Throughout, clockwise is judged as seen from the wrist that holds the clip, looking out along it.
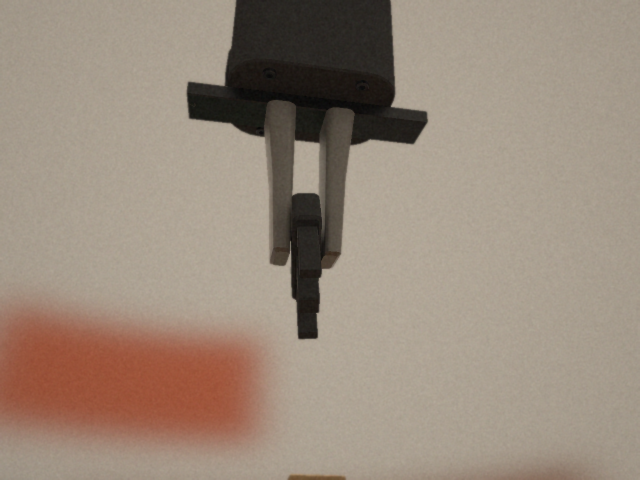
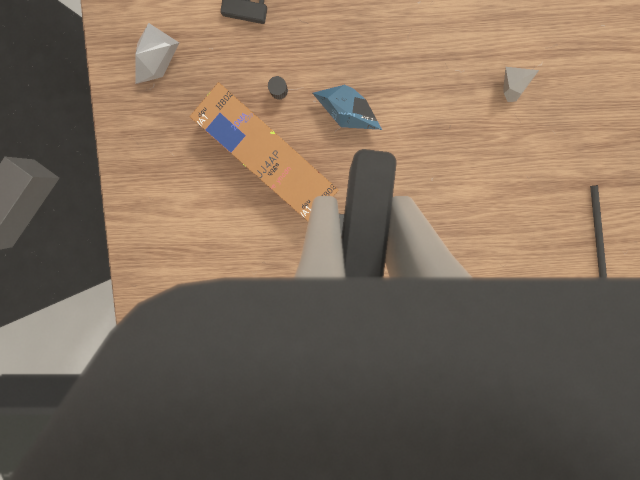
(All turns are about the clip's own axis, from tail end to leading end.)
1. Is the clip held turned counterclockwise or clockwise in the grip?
clockwise
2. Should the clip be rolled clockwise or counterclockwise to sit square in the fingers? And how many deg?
counterclockwise, 7 degrees
